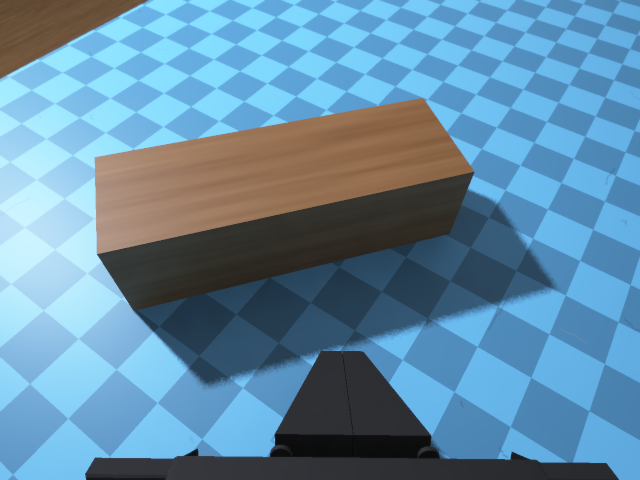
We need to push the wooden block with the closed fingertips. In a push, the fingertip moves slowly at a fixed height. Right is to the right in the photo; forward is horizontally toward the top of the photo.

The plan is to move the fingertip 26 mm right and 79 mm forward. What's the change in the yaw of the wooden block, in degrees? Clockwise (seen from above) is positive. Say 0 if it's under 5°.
-16

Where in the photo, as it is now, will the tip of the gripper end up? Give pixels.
(394, 200)

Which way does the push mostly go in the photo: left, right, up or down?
up

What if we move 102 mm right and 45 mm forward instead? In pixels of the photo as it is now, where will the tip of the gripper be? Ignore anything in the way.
(586, 263)

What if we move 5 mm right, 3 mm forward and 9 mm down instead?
(353, 369)
